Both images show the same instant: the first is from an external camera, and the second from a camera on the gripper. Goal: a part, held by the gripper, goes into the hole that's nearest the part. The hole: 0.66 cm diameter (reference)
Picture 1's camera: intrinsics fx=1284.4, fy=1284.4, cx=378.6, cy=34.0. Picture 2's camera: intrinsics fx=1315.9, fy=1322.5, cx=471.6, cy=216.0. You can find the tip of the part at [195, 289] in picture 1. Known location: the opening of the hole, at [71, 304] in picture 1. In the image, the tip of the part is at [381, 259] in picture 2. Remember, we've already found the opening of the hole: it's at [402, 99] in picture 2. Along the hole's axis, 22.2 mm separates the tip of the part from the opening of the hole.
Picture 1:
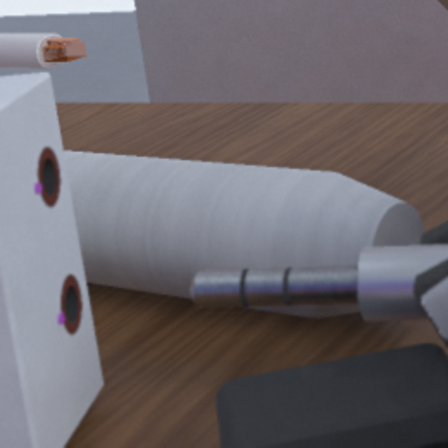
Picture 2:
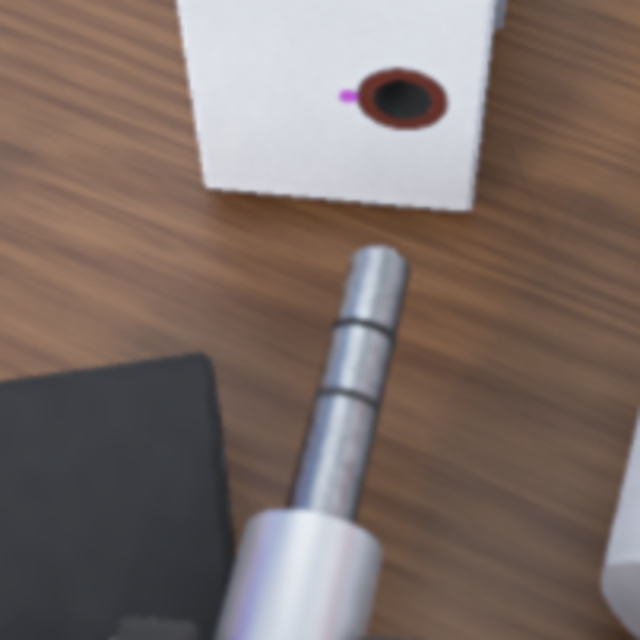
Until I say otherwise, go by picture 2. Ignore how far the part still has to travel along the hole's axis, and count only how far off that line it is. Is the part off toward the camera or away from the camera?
toward the camera
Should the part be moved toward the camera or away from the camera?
away from the camera
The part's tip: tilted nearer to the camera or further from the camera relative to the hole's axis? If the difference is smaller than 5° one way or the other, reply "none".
none
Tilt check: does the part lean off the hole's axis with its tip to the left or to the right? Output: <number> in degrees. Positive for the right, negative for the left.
5.3
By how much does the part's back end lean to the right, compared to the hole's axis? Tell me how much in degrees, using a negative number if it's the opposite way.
-5.3
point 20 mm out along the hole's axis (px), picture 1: [183, 295]
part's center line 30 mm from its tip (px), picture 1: [365, 284]
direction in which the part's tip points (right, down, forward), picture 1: [-0.98, 0.07, 0.20]
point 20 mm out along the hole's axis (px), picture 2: [384, 246]
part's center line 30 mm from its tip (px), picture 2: [314, 540]
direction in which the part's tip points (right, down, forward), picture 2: [0.16, -0.79, 0.59]
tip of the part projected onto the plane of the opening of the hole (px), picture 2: [402, 93]
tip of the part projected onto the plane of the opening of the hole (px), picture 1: [70, 299]
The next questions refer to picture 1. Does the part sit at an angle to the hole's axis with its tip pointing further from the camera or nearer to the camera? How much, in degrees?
further, 4.8°
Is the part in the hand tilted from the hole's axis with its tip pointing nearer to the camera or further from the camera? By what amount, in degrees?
further, 4.8°
